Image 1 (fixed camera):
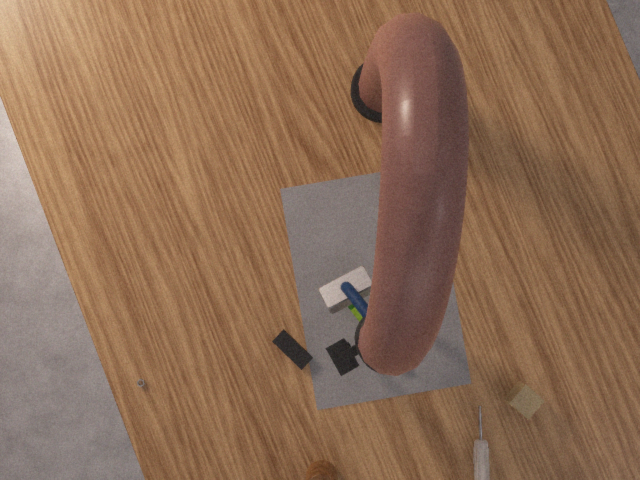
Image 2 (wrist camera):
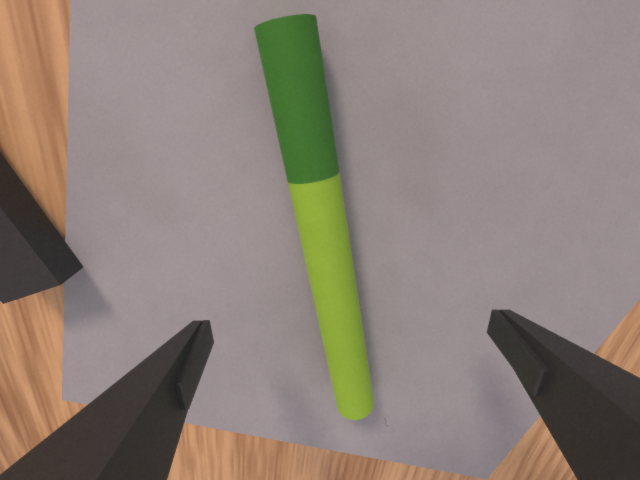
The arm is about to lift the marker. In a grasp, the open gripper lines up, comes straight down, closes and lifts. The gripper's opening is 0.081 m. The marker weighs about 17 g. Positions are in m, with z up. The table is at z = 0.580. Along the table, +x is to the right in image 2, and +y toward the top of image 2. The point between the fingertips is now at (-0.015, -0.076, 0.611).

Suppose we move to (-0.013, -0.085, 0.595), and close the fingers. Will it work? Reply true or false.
false
